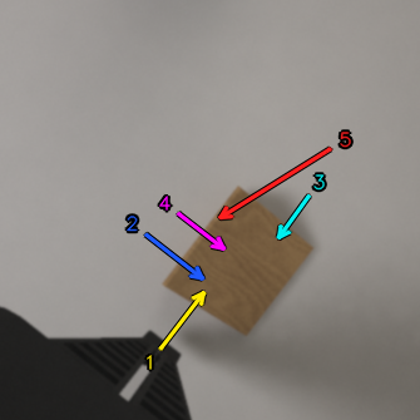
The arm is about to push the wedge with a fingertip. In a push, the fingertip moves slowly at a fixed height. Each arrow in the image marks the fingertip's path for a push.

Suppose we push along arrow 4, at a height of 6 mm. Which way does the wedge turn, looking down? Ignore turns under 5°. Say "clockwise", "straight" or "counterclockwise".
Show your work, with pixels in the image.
The push goes from (178, 213) to (223, 248).
In the image, it goes mostly right.
The center of mass is at (232, 256).
The push's line passes through the center of mass.
Pushing right, through the center of mass, slides it with almost no turn.
Answer: straight
